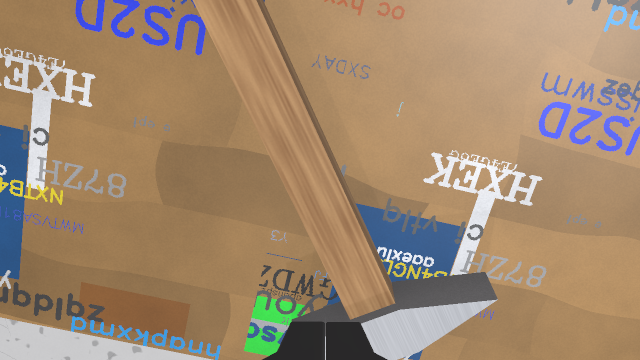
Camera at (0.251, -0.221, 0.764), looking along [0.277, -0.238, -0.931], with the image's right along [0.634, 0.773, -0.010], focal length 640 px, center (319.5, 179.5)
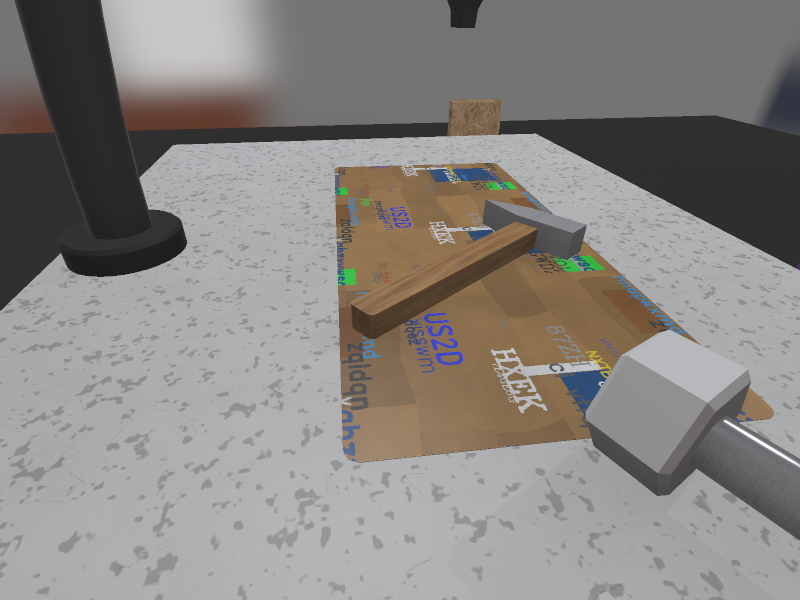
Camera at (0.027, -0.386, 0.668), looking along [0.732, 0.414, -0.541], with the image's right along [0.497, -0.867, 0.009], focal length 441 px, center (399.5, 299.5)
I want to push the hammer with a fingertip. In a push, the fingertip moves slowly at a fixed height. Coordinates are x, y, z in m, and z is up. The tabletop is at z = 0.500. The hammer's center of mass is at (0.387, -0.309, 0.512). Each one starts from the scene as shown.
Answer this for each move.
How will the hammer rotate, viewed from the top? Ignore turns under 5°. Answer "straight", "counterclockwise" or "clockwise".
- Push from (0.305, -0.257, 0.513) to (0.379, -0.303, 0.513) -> counterclockwise
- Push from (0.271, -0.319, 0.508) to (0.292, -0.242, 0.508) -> clockwise
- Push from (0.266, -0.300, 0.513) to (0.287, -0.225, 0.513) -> clockwise
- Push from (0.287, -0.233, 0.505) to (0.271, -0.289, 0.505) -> counterclockwise
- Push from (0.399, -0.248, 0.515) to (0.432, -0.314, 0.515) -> clockwise
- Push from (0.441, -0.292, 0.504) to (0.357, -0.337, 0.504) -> clockwise
